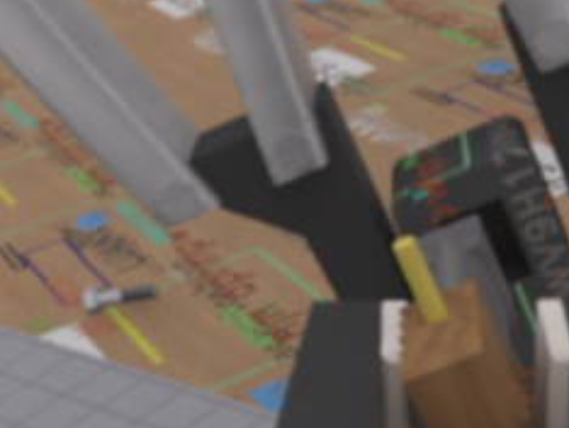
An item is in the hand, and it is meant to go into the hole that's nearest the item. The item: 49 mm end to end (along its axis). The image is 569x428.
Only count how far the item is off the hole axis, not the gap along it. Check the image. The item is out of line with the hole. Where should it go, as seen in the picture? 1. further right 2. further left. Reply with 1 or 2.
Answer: 1
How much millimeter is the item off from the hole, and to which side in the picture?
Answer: 3 mm to the left
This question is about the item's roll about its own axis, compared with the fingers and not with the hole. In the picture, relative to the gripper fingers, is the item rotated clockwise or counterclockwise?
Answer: It's rotated counterclockwise.
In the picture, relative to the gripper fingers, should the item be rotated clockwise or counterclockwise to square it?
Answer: It should be rotated clockwise.
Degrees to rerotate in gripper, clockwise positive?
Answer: +23°
